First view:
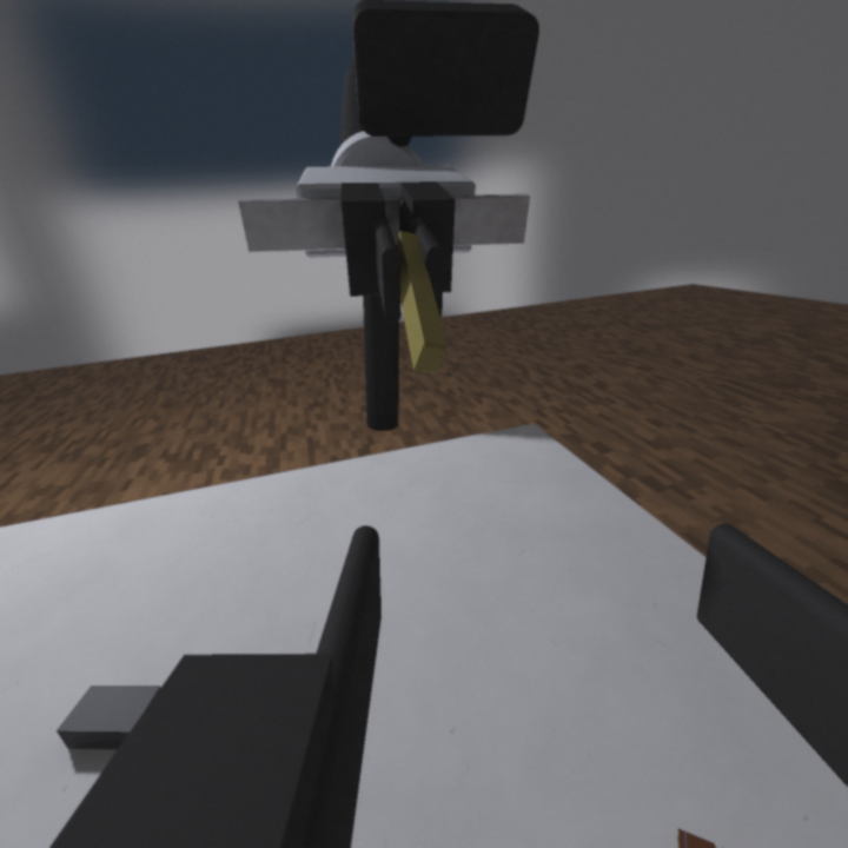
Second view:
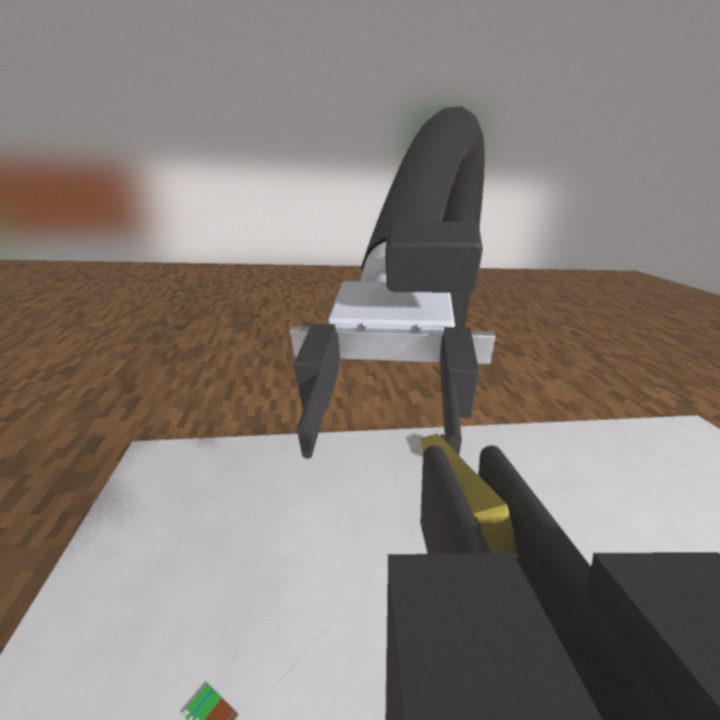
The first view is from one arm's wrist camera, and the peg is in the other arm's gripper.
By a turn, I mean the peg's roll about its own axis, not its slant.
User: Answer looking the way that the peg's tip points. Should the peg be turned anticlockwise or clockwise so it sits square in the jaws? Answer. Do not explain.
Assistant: clockwise

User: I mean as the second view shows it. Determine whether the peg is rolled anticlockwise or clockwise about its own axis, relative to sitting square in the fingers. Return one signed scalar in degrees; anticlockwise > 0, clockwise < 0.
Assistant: +15

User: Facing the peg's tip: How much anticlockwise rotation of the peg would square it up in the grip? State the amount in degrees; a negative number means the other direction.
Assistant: +15

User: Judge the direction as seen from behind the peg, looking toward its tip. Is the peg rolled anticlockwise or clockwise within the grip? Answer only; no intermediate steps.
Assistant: anticlockwise

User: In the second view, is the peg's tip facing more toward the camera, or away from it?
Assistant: away
